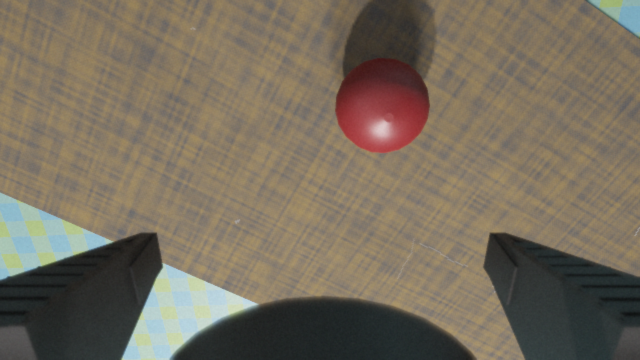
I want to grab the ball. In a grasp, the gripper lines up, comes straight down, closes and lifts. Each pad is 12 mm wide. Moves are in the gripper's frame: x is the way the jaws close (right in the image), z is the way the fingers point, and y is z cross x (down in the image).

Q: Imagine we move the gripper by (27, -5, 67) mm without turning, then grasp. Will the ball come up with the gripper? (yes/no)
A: no

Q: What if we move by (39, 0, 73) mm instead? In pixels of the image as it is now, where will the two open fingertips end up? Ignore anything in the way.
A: (301, 165) and (511, 164)

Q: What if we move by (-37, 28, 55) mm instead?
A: (134, 235) and (350, 235)

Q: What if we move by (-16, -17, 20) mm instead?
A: (125, 173) and (423, 173)

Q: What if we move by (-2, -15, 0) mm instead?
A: (143, 205) and (486, 205)

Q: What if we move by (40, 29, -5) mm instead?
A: (293, 336) and (603, 337)

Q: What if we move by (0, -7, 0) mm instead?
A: (156, 231) and (489, 231)
